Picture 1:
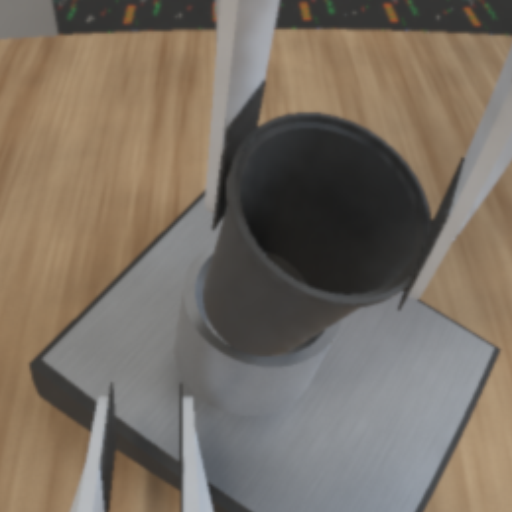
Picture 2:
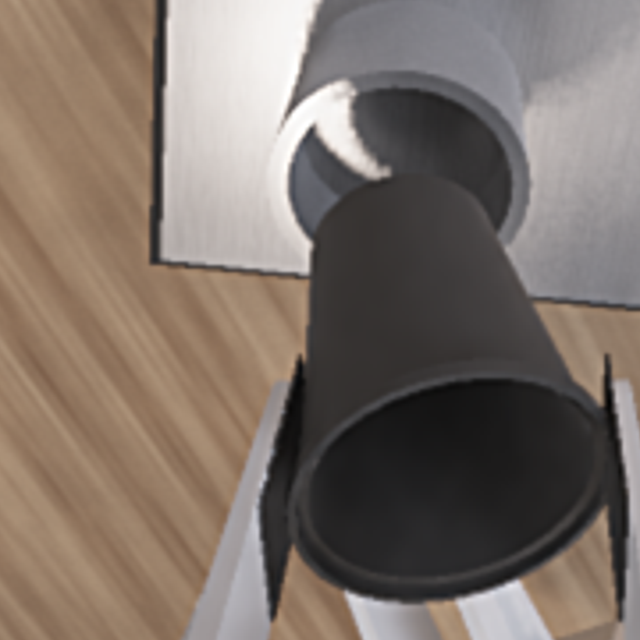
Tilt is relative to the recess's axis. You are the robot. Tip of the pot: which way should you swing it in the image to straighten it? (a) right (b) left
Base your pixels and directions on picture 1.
a
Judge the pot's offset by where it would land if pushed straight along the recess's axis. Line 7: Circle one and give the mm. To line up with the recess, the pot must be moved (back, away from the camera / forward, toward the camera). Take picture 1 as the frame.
Back, away from the camera, 6.9 mm
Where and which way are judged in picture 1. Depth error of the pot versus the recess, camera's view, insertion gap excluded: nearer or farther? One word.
nearer
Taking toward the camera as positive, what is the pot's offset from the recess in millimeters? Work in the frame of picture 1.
6.9 mm
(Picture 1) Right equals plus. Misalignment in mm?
-0.8 mm
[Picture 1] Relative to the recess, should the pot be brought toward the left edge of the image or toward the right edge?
It should be brought toward the right edge.
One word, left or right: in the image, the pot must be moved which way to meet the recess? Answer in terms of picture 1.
right
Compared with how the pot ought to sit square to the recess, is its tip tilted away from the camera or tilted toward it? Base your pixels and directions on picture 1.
Away from the camera
